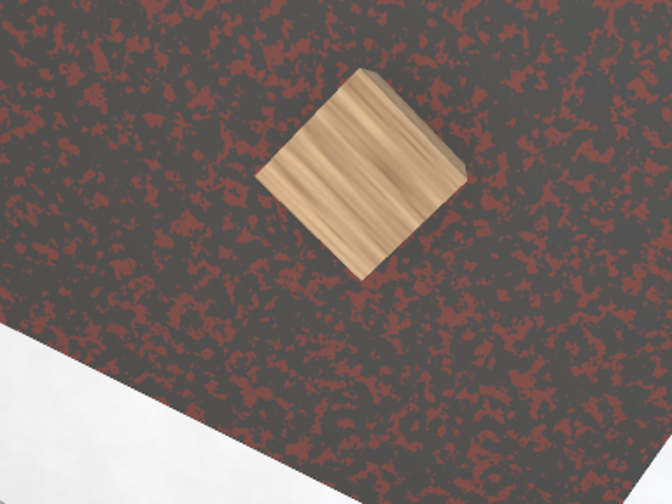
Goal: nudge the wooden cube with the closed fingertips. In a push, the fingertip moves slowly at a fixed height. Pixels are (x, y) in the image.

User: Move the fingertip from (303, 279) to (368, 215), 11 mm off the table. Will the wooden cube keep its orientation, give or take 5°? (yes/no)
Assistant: no
